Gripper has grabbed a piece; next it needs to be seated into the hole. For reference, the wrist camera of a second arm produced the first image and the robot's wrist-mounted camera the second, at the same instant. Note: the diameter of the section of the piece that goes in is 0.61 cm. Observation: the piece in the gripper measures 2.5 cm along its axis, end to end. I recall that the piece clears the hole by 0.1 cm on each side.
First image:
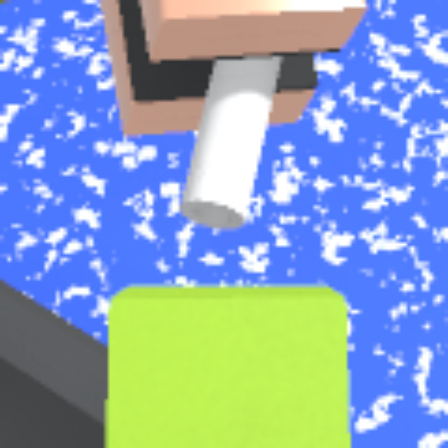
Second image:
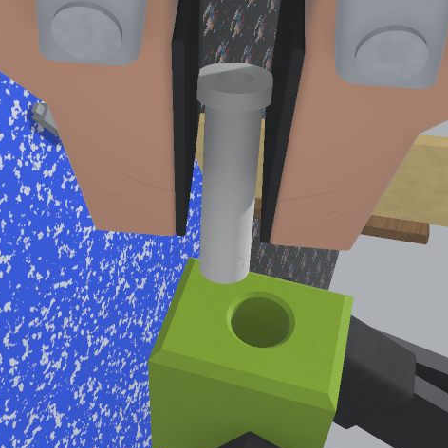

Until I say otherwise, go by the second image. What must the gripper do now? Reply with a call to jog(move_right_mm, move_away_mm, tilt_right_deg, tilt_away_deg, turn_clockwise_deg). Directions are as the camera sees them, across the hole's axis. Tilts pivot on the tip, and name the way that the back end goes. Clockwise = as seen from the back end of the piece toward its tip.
jog(5.4, 1.2, 2, -12, 0)
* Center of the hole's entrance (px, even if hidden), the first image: [234, 321]
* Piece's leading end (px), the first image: [212, 215]
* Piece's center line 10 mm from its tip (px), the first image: [235, 117]
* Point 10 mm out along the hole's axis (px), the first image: [233, 209]
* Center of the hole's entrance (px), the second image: [260, 319]
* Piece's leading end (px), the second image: [224, 267]
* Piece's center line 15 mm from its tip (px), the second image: [230, 161]
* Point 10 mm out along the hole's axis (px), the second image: [268, 272]
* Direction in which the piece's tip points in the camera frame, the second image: [-0.04, 0.85, 0.52]
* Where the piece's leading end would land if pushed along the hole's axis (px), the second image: [219, 320]
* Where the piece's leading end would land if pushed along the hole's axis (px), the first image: [212, 336]
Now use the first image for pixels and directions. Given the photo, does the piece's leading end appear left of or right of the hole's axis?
Left
